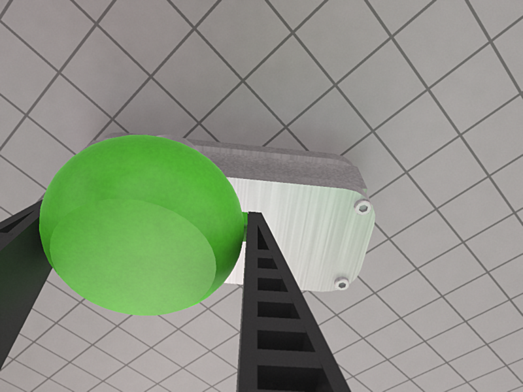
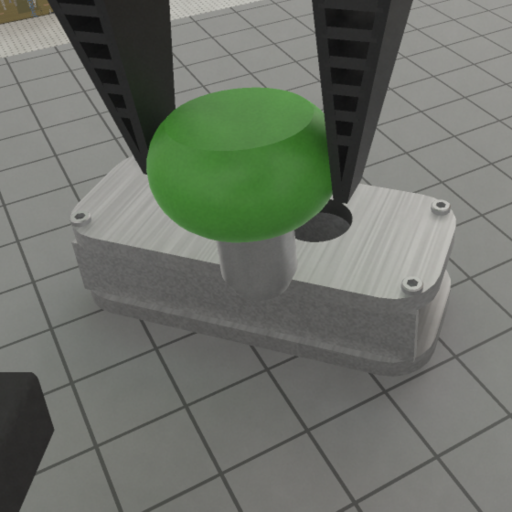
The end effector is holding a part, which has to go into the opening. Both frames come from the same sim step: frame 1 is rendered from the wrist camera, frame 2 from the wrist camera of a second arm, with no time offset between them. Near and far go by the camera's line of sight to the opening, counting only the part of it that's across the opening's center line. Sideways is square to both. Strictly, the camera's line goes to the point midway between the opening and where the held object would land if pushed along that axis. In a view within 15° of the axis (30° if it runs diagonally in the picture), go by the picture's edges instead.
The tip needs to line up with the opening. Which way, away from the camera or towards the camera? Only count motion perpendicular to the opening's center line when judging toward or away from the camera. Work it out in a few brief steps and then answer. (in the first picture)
The first picture: tip at (174, 155), opening at (172, 235)
The second picture: tip at (261, 283), opening at (316, 219)
Let g be the gap along the axis, d the offset away from the first picture's camera, and s the offset to the right in the first picture
s ≈ -9.9 mm
In the first picture it looks -21.4 mm out along the axis: 0.63 g + 0.78 d + 0.05 s = -21.4
In the second picture it looks -13.6 mm across the axis (right is positive): 0.69 d - 0.72 s = -13.6
Solving: g = 4.0 mm, d = -30.0 mm
Answer: away
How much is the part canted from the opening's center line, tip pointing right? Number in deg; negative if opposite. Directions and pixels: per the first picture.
-5
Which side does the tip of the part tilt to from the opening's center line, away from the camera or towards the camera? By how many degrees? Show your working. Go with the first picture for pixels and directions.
If it were straight, the part would be seen about 28° from end-on
It's seen about 31° from end-on
Its tail end leans 31 - 28 = 3° away from the camera, so its tip points towards the camera
Answer: towards, 3°
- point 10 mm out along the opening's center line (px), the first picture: (165, 254)
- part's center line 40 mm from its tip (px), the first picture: (139, 252)
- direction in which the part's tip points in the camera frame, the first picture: [-0.02, -0.57, 0.82]
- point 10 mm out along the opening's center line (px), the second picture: (315, 189)
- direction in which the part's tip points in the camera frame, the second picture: [0.04, 0.87, 0.50]
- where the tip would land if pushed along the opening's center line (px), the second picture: (263, 295)
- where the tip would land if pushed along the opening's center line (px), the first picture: (177, 150)
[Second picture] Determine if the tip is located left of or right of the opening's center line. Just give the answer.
left
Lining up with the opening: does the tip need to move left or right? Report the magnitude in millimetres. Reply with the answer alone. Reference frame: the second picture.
right, 14.9 mm
